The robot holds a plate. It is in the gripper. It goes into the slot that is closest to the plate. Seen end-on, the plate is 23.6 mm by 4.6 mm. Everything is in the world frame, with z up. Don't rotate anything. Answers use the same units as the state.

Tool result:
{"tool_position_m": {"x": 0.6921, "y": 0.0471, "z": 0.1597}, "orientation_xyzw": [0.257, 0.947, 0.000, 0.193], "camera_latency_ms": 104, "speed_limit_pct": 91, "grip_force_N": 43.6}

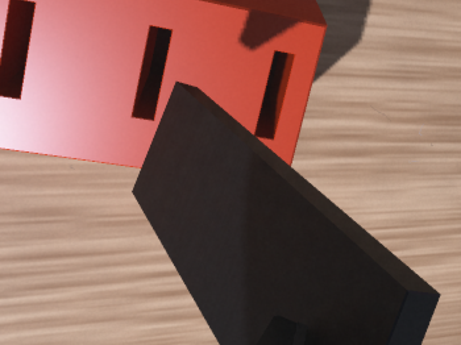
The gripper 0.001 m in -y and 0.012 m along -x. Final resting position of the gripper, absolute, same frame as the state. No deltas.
{"x": 0.6801, "y": 0.0461, "z": 0.1597}
